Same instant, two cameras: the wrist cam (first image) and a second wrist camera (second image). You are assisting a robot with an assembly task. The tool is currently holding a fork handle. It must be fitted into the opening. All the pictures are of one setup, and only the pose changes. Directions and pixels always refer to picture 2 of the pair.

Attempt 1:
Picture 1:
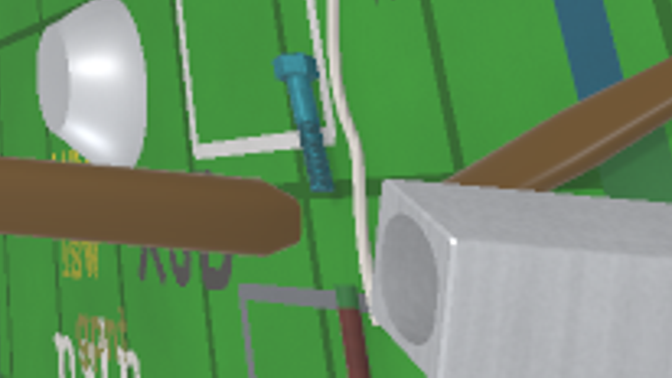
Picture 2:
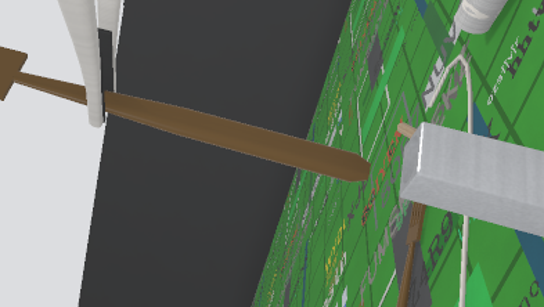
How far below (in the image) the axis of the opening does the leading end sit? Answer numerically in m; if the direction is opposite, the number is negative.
0.006
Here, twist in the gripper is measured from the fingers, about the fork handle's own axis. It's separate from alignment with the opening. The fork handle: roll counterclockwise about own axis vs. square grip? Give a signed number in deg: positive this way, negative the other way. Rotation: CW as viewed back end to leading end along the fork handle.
0
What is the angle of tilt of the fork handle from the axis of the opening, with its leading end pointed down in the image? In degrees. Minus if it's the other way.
0
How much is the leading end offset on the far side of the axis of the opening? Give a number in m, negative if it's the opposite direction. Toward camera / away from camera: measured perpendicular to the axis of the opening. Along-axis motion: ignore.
0.009
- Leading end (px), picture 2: (368, 171)

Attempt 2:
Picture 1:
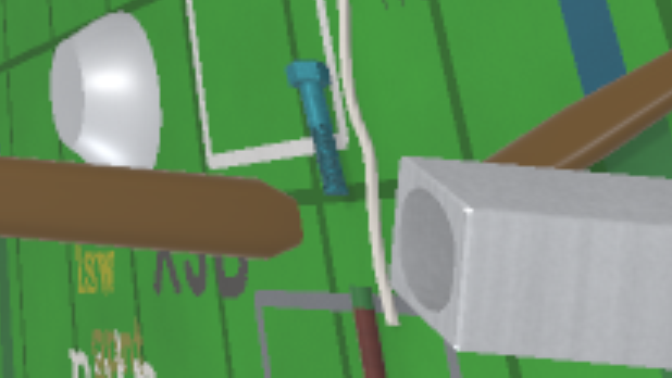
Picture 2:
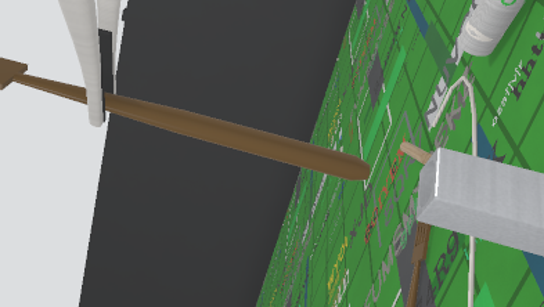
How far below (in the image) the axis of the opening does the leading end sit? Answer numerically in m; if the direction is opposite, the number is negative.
0.001
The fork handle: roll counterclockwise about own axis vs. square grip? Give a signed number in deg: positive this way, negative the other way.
29
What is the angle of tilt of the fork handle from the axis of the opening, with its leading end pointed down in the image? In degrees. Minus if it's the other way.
0
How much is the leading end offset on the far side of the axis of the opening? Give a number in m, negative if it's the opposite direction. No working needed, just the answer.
0.003
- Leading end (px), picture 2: (368, 172)
